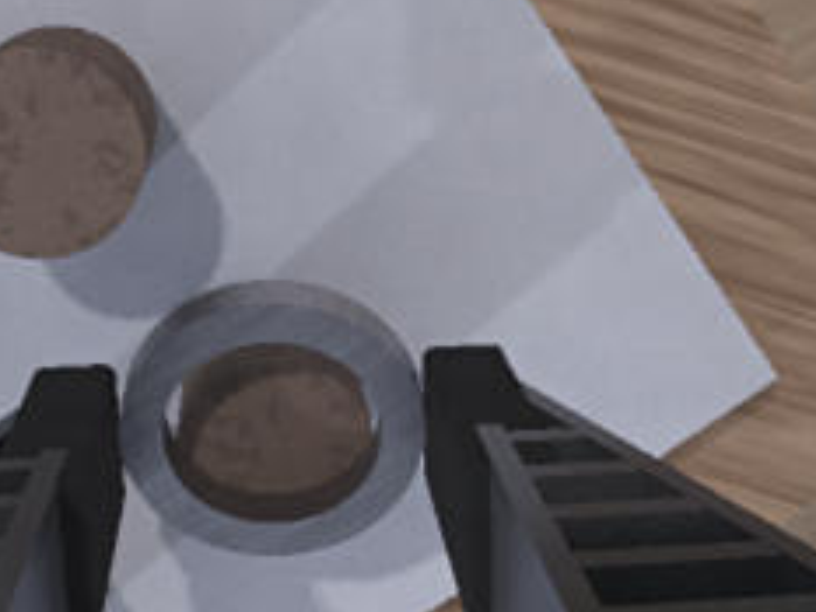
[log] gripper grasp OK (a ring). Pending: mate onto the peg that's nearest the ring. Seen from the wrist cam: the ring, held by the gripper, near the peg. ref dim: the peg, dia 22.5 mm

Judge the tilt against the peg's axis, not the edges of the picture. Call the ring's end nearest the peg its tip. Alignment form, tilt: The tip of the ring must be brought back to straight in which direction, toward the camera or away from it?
The tip must be brought back 14° away from the camera.

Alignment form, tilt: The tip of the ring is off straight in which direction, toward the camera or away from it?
The tip is off straight by 14° toward the camera.

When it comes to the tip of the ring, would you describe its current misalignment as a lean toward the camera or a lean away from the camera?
Toward

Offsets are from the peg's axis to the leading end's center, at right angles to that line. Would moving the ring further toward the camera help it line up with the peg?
No
